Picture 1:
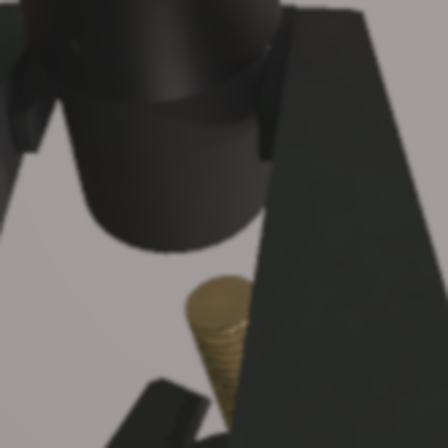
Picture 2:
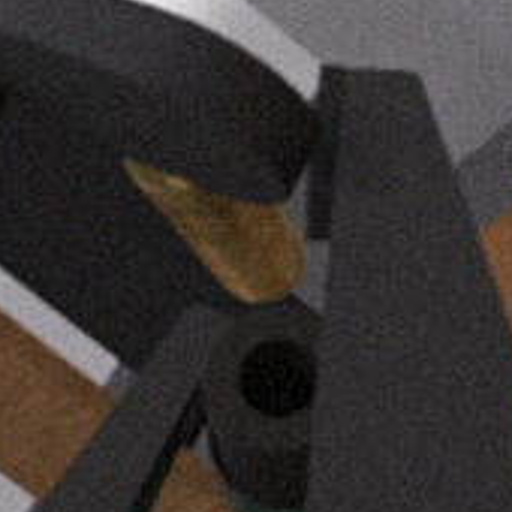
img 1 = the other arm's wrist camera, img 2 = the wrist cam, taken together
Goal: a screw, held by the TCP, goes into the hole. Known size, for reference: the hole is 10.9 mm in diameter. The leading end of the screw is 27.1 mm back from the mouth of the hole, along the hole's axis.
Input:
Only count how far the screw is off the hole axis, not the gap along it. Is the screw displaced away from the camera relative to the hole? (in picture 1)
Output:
Yes

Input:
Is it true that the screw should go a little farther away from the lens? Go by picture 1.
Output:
No
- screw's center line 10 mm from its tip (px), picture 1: (238, 354)
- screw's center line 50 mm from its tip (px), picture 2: (94, 35)
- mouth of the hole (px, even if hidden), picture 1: (178, 178)
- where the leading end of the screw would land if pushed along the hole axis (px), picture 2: (275, 350)
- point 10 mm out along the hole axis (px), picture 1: (187, 237)
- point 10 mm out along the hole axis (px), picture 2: (275, 349)
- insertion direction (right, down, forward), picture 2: [0.00, 0.50, 0.86]

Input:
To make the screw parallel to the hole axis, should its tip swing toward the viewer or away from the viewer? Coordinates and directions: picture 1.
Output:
toward

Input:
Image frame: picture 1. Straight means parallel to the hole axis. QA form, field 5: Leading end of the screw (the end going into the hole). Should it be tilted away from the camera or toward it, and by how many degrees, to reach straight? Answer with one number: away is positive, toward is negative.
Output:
-11°
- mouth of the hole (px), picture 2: (279, 377)
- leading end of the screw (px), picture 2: (264, 261)
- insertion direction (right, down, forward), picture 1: [0.02, -0.70, -0.71]
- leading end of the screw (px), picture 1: (221, 301)

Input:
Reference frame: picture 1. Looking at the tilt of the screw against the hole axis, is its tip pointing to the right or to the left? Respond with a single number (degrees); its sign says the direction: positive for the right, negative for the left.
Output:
-7
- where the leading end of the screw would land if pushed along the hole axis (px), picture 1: (202, 156)
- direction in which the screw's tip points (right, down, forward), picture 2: [0.21, 0.43, 0.88]
